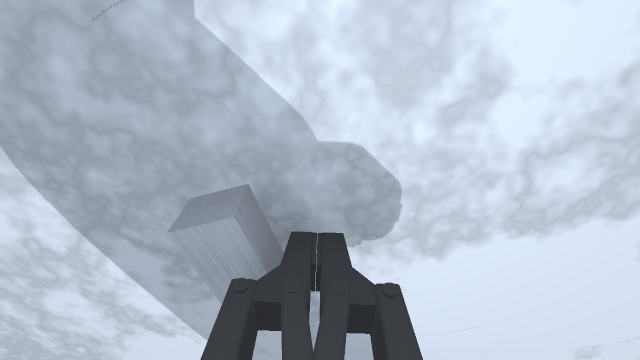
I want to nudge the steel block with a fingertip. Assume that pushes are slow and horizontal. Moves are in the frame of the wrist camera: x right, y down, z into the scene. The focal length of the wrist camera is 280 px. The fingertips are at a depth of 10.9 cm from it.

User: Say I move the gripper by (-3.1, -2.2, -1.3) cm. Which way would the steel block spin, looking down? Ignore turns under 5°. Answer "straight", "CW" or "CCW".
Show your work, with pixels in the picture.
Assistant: The push goes from (316, 246) to (226, 191).
In the picture, it goes mostly left.
The center of mass is at (236, 248). Projected to the push's height, it's at (239, 239).
The push's line passes above the center of mass.
Pushing left, above the center of mass, turns it counterclockwise.
Answer: CCW

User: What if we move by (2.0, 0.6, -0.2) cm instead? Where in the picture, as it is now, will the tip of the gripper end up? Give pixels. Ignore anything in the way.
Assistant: (369, 264)
